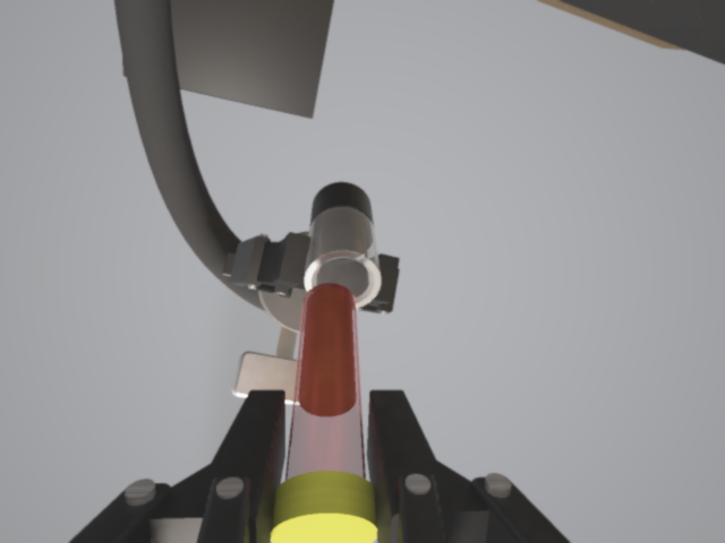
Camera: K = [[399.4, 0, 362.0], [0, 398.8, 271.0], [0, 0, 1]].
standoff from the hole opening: 14.9 mm
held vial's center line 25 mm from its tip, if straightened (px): [328, 351]
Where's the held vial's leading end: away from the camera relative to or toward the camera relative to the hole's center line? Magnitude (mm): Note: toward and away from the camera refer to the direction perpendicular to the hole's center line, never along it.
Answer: 2.7 mm toward
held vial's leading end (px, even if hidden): [329, 301]
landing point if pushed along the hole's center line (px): [330, 277]
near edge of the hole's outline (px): [343, 260]
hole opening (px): [343, 282]
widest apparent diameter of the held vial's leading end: 47 px
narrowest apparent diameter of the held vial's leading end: 35 px
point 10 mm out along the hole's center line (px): [343, 298]
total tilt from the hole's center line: 0 degrees
